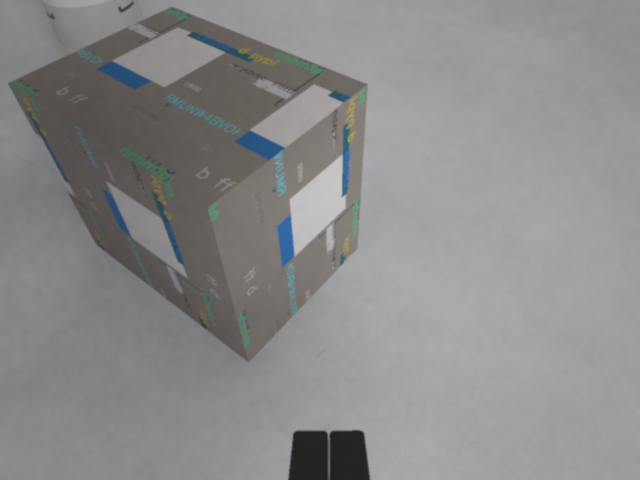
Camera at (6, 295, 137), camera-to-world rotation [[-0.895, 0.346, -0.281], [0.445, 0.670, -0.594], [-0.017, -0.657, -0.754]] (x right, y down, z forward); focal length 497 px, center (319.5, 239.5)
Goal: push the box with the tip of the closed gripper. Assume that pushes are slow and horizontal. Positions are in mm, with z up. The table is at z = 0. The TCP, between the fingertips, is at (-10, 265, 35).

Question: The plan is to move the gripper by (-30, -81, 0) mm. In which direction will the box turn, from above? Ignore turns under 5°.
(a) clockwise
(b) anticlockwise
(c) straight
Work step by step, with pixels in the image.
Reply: The push goes from (328, 444) to (295, 164).
In the image, it goes mostly up.
The center of mass is at (208, 178). Projected to the push's height, it's at (207, 173).
The push's line passes right of the center of mass.
Pushing up, right of the center of mass, turns it counterclockwise.
Answer: b

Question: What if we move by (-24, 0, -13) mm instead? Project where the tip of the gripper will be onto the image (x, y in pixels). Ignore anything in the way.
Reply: (420, 417)

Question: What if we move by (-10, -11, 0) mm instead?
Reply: (347, 376)

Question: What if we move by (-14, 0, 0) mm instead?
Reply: (390, 412)

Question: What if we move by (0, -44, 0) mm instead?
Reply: (250, 287)

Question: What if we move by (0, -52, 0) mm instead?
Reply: (239, 264)

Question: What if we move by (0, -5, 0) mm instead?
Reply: (318, 423)
